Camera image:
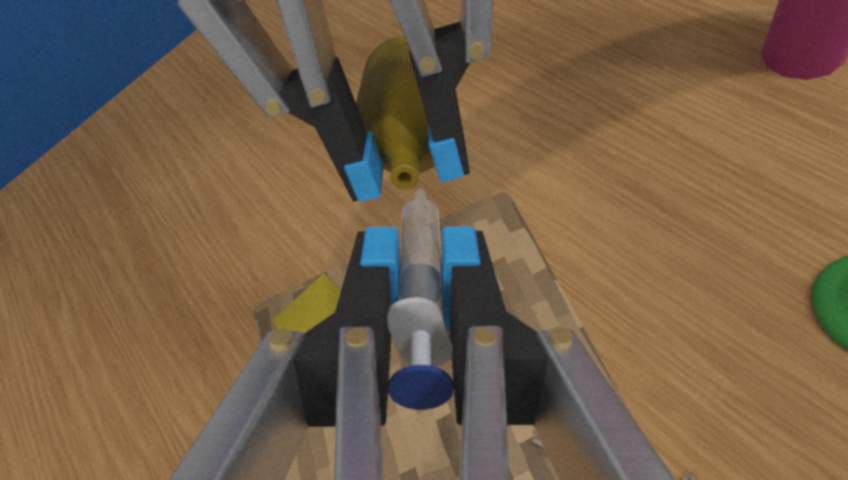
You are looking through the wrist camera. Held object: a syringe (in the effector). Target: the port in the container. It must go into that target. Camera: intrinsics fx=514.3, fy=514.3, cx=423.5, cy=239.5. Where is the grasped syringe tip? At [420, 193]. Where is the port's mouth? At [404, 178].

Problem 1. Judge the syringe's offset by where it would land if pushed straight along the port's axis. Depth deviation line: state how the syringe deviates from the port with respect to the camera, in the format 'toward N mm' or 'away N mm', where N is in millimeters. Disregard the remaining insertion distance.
away 1 mm
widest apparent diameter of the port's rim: 14 px
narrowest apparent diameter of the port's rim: 12 px
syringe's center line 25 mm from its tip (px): [420, 239]
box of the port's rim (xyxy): [397, 172, 411, 184]
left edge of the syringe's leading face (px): [415, 192]
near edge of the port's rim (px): [404, 171]
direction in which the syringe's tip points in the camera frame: [-0.01, -0.61, 0.79]
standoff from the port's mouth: 7 mm
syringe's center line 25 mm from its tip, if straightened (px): [420, 238]
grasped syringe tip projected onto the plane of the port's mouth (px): [420, 181]
